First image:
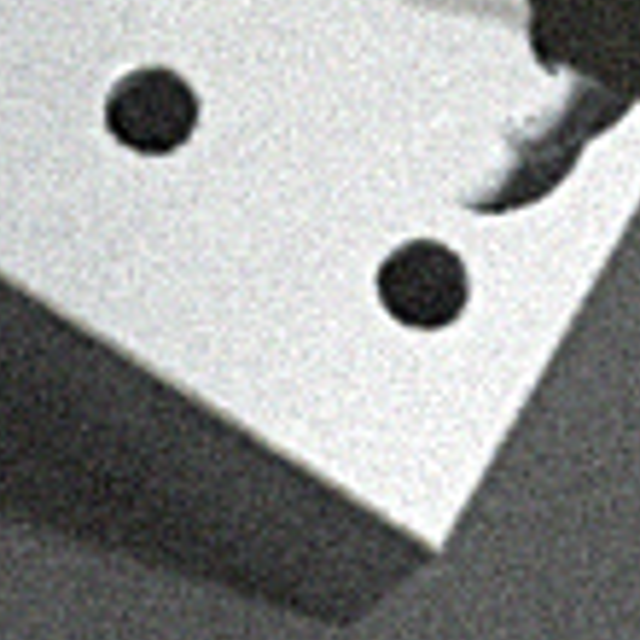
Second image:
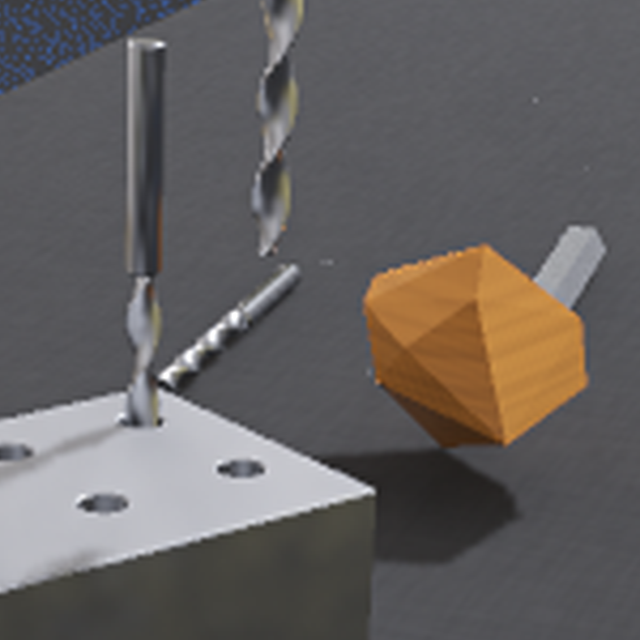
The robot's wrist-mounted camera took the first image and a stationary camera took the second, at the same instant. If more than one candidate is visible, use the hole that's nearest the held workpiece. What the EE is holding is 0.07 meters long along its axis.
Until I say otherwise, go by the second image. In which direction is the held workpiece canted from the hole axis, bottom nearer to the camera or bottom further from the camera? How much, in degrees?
further, 2°
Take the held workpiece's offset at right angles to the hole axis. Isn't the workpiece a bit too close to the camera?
Yes
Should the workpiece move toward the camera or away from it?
away
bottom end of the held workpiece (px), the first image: (493, 197)
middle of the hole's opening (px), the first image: (424, 282)
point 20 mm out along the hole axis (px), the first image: (501, 191)
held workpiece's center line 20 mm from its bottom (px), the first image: (587, 90)
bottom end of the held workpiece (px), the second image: (268, 250)
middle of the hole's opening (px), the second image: (240, 468)
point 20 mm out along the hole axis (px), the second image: (244, 323)
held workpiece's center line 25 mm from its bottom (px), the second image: (280, 55)
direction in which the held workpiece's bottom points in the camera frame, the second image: [-0.02, 0.92, 0.38]
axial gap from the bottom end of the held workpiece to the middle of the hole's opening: 31.2 mm
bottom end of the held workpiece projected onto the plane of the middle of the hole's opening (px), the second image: (260, 482)
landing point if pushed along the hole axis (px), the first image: (372, 341)
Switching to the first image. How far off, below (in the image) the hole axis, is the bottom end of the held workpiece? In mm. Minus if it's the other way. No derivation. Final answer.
4.4
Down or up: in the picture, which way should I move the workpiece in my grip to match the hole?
up
